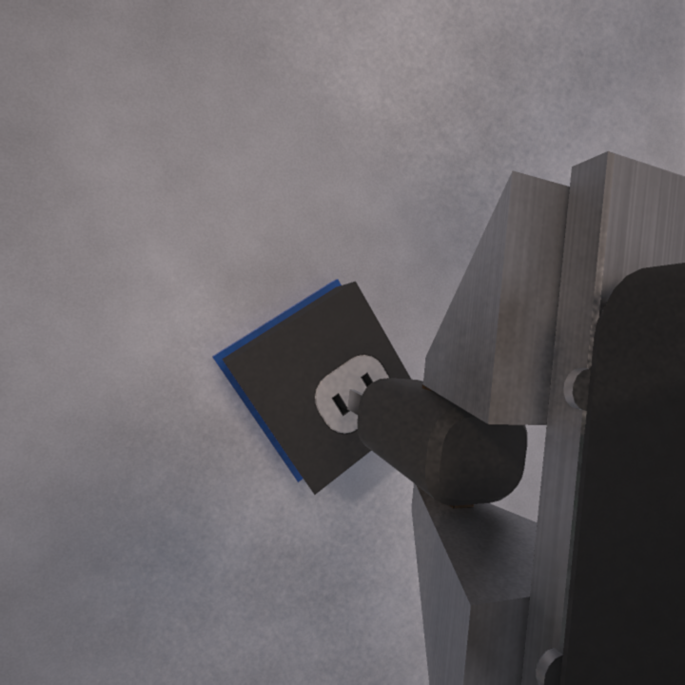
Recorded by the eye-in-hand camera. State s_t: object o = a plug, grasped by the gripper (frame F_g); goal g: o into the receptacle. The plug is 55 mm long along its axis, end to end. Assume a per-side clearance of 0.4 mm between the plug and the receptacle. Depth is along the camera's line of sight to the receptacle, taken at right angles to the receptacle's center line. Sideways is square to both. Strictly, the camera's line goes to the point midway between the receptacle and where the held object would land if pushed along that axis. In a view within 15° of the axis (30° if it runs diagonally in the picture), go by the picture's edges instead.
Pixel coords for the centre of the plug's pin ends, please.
[368, 399]
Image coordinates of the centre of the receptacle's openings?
[355, 394]
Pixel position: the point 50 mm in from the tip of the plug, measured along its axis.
[468, 449]
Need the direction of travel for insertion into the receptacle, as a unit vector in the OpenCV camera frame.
[-0.33, -0.03, 0.94]
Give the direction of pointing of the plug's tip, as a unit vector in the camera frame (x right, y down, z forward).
[-0.36, -0.08, 0.93]
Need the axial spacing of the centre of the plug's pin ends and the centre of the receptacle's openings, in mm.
12 mm
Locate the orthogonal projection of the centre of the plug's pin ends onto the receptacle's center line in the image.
[368, 399]
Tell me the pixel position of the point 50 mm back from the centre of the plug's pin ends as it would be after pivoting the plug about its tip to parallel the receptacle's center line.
[463, 439]
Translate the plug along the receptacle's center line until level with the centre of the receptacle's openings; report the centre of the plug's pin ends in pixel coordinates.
[355, 394]
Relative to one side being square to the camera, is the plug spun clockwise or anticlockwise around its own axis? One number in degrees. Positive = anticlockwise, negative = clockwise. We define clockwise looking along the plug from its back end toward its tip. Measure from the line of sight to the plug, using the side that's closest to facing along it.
22
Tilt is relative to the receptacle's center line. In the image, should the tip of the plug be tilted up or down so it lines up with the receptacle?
down
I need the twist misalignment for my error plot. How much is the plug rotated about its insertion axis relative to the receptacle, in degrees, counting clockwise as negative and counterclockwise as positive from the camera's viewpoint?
-38°
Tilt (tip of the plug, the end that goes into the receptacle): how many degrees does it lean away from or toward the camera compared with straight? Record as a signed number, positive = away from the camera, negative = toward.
-2°
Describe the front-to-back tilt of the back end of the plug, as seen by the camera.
Leaning away from the camera
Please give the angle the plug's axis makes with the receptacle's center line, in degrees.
3 degrees
